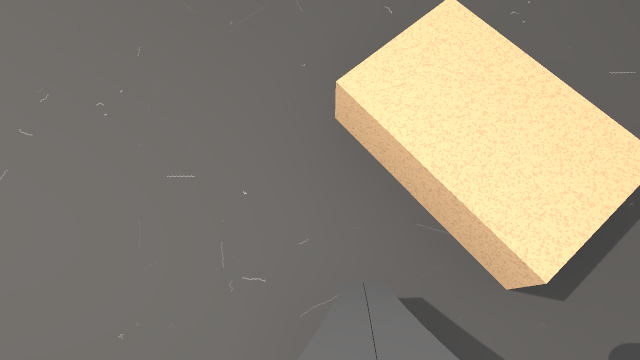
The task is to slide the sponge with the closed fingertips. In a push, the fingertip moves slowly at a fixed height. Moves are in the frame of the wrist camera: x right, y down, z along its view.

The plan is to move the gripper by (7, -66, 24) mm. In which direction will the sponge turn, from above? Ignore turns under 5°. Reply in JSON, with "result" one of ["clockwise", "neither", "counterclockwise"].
{"result": "clockwise"}
